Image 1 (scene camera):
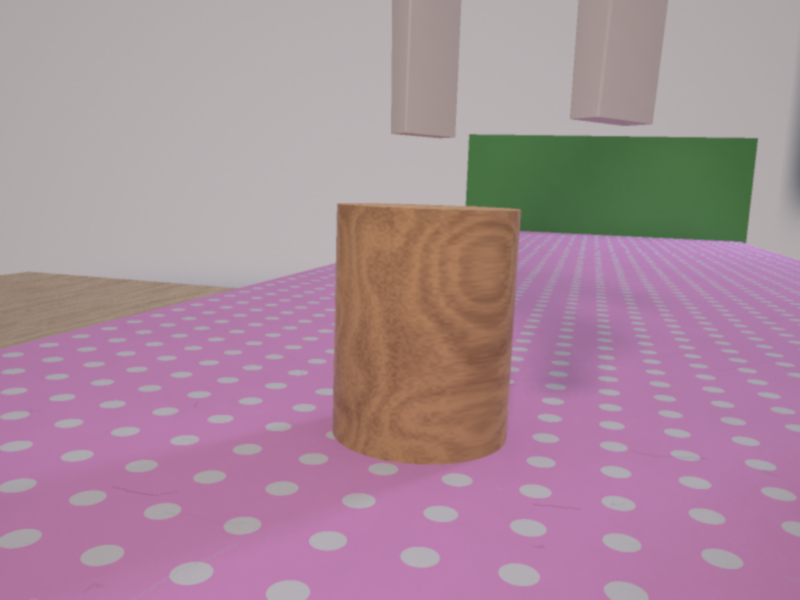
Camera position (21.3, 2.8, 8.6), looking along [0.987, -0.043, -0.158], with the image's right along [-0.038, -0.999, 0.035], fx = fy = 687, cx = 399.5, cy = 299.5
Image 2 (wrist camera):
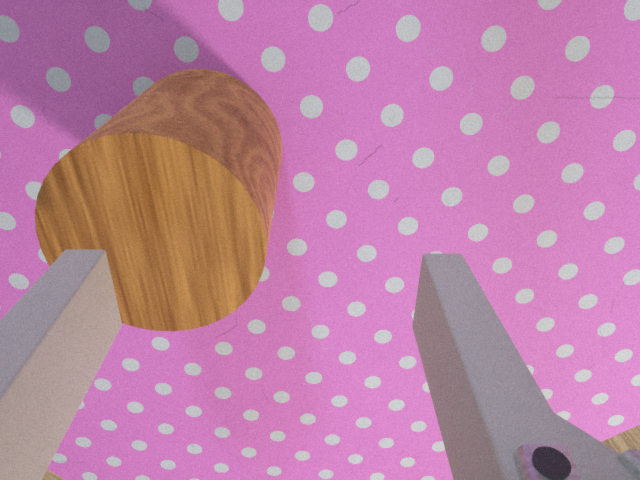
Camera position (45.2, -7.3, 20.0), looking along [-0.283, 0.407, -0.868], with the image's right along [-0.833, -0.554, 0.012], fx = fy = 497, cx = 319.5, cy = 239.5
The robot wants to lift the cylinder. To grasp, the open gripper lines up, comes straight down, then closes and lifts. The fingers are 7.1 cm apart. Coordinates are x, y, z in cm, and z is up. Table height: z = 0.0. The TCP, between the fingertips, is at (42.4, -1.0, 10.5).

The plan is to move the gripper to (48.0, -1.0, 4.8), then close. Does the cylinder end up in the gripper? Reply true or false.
false

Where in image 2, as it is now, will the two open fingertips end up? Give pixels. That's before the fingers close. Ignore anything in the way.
(4, 95) and (240, 100)

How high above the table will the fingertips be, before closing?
4.8 cm

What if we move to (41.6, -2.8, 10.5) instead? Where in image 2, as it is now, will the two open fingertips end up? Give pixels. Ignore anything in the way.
(180, 252) and (495, 255)

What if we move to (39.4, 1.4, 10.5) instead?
(184, 400) and (445, 401)

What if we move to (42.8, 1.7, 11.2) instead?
(44, 378) and (339, 379)

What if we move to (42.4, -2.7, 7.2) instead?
(178, 180) and (433, 183)
